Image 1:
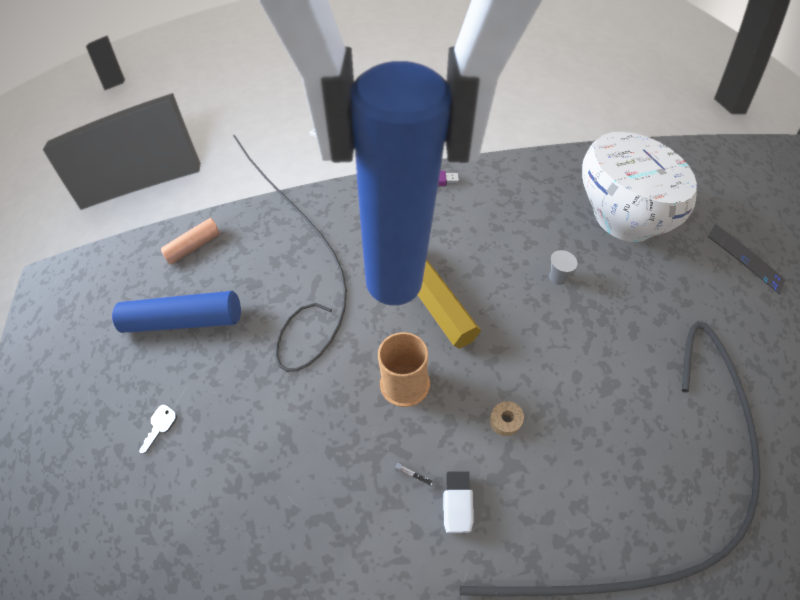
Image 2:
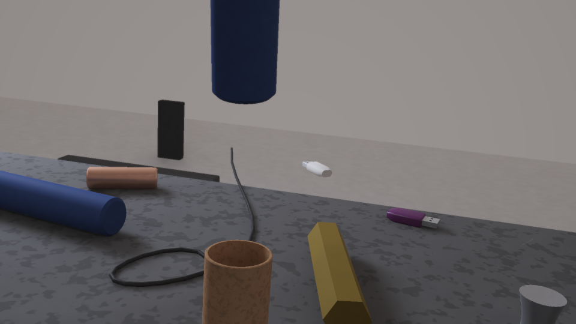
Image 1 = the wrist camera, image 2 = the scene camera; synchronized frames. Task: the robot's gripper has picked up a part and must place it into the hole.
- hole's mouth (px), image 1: (402, 353)
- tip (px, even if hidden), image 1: (394, 281)
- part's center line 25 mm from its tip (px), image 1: (395, 255)
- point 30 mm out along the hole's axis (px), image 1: (401, 328)
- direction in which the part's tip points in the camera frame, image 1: [-0.03, 0.41, 0.91]
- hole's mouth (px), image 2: (238, 253)
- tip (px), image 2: (244, 95)
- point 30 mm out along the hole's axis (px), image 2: (242, 190)
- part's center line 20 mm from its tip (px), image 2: (244, 48)
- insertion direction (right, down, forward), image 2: [-0.07, 0.97, 0.25]
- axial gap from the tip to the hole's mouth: 72 mm
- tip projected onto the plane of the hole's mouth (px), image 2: (235, 251)
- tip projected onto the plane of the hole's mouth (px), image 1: (399, 353)

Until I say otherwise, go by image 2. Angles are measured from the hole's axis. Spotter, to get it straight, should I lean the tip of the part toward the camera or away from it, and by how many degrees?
Toward the camera, 11°

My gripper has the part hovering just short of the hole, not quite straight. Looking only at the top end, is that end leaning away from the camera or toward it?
Toward the camera.

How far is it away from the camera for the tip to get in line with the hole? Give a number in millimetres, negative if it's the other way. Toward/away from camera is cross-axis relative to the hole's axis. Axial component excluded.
-1

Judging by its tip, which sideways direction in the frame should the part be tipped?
Left

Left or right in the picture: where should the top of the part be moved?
Right
